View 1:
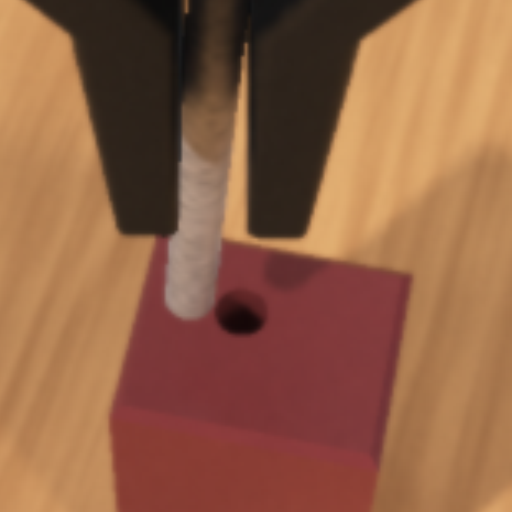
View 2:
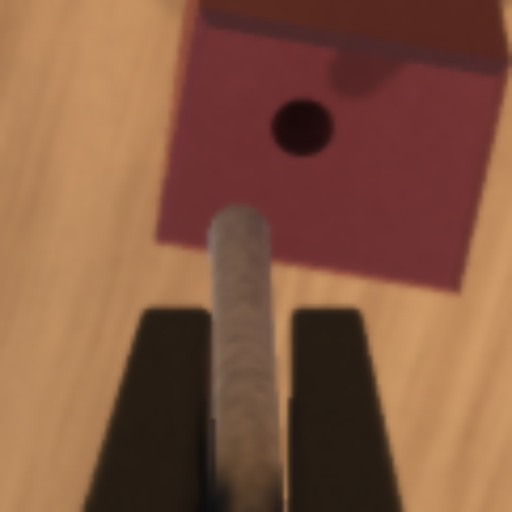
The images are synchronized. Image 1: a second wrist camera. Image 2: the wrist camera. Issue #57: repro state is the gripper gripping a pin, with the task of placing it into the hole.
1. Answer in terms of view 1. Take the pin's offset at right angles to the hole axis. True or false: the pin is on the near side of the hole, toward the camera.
True

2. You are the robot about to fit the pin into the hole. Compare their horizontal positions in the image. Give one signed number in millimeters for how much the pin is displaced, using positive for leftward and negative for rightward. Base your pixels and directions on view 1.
+4 mm

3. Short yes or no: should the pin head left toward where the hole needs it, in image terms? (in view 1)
No

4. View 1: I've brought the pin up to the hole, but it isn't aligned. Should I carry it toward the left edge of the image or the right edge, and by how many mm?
The right edge, 4 mm

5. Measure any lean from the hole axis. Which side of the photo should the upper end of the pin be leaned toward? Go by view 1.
The left.

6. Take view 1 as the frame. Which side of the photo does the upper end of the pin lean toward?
The right.
